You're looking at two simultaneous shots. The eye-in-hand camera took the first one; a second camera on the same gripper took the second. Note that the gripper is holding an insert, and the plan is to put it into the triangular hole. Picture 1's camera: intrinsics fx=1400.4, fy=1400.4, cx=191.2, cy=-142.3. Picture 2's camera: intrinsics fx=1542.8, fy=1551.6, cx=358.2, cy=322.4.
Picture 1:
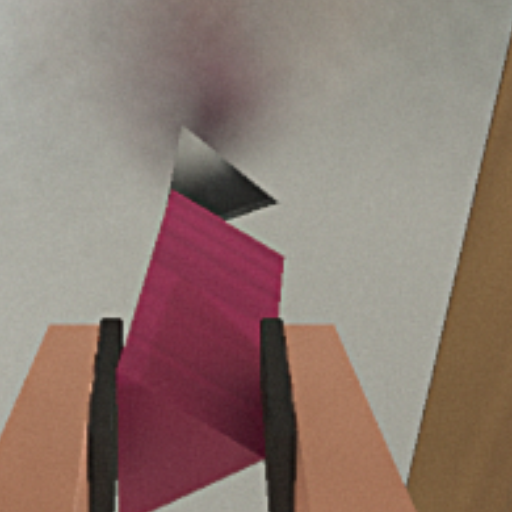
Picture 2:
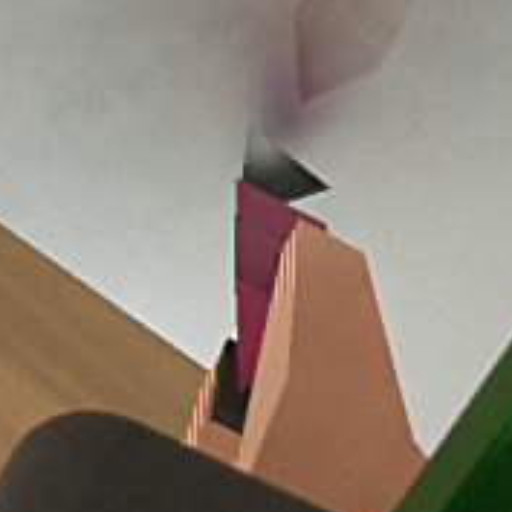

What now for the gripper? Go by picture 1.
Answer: Swing the insert's back end 6.1° right, pivoting on its leading end. Turn it 10.2° clockwise, as seen from its back end. Then slide it straight in.
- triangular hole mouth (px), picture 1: [207, 190]
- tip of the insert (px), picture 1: [209, 252]
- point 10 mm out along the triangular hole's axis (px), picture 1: [208, 236]
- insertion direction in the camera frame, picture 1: [0.00, -0.19, 0.98]
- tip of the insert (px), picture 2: [267, 225]
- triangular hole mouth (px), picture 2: [272, 178]
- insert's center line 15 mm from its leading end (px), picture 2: [269, 273]
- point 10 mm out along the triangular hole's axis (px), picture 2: [267, 212]
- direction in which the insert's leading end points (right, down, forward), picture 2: [-0.07, -0.39, 0.92]
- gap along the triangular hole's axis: 14 mm
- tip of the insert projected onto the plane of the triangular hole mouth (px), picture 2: [273, 179]
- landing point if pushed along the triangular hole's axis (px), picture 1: [207, 189]

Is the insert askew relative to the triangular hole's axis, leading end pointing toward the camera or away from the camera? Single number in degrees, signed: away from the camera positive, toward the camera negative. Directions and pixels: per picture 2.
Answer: +5.3
